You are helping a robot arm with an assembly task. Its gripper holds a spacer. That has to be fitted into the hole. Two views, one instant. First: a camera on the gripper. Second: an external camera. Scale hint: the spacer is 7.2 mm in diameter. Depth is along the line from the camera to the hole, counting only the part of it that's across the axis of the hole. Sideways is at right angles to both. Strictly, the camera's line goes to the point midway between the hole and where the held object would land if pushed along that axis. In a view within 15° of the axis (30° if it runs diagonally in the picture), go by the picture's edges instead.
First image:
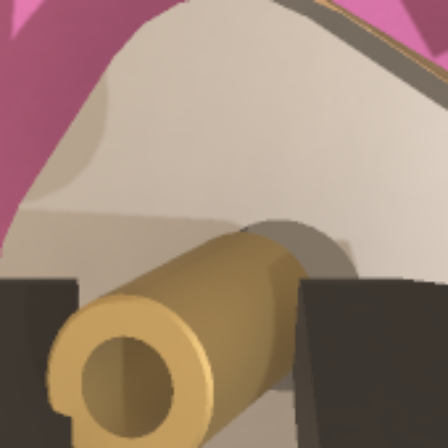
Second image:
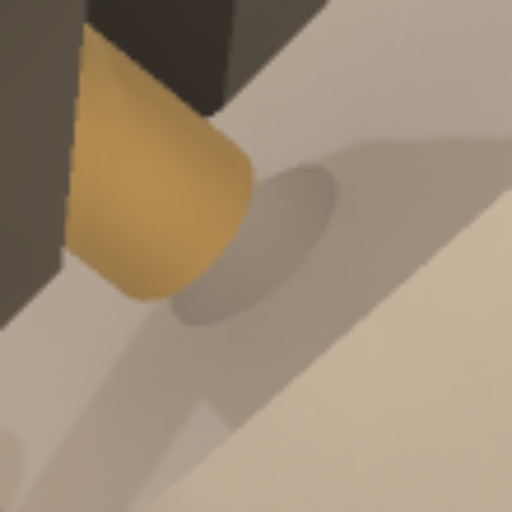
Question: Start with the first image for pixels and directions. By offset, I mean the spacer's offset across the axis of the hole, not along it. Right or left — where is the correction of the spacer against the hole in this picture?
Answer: Right
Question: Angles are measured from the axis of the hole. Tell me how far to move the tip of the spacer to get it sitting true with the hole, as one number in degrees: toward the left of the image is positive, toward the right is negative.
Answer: 9.1°
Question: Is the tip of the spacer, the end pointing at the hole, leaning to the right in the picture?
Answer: Yes
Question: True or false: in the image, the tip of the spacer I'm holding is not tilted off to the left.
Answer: True
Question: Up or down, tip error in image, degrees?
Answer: Up 2.2°
